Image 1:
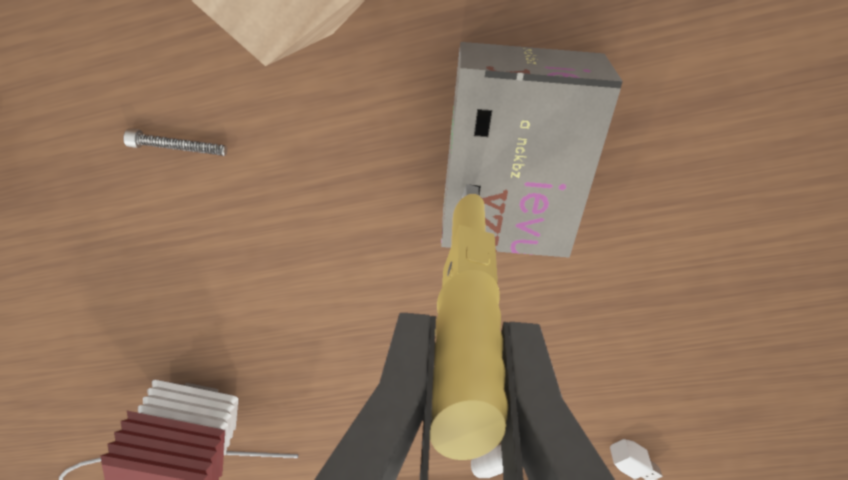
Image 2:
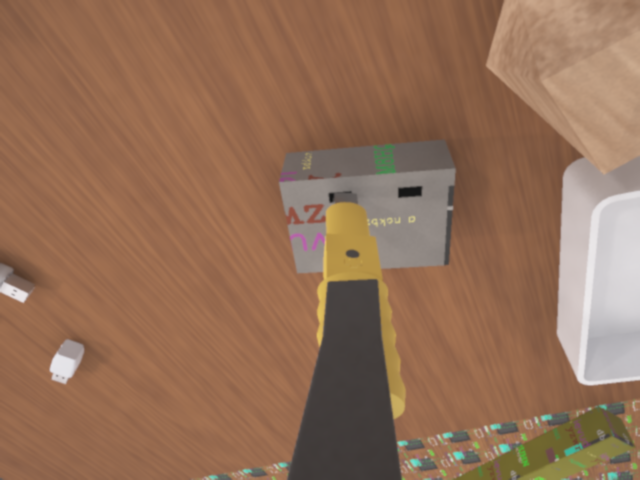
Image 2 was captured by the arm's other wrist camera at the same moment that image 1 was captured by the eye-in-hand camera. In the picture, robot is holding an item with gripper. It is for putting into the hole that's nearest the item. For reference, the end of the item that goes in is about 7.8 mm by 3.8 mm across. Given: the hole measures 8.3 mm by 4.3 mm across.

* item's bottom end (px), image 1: [468, 195]
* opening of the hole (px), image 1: [472, 196]
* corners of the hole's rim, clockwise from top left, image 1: [467, 184], [481, 185], [477, 208], [464, 206]
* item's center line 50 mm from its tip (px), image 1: [467, 305]
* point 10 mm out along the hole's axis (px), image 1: [473, 214]
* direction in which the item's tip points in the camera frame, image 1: [0.07, -0.56, 0.82]
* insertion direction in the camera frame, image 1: [0.05, -0.61, 0.79]
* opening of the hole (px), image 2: [340, 197]
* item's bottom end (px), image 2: [344, 197]
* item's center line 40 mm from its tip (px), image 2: [351, 270]
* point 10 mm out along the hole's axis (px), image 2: [339, 212]
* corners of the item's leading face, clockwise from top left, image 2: [334, 191], [356, 193], [355, 202], [333, 201]
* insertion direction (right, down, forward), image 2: [0.05, -0.61, 0.79]
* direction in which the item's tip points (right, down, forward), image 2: [0.00, -0.59, 0.81]
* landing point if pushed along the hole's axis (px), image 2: [345, 193]
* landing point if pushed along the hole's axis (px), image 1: [468, 191]

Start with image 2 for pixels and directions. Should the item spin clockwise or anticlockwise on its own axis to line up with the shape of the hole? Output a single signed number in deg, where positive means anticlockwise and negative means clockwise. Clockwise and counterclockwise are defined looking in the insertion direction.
11

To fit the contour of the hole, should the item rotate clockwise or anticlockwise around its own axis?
anticlockwise

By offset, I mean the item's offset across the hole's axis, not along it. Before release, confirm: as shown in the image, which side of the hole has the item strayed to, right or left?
Right

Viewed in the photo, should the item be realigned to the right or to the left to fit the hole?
Left

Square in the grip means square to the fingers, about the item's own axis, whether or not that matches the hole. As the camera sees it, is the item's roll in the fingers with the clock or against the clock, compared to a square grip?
with the clock

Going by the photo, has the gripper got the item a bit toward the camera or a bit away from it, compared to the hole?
A bit toward the camera, 2 mm.

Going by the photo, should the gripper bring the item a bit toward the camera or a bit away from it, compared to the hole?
A bit away from the camera, 2 mm.

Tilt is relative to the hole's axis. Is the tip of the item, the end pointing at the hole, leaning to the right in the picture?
No

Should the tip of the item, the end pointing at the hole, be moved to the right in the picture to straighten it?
Yes

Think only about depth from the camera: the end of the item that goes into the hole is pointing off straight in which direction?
Away from the camera

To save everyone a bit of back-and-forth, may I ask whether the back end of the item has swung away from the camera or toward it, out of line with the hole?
Toward

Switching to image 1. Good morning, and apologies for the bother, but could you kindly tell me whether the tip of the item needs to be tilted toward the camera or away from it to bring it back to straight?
Toward

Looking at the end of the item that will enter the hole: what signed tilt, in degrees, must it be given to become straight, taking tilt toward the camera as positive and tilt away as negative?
3°
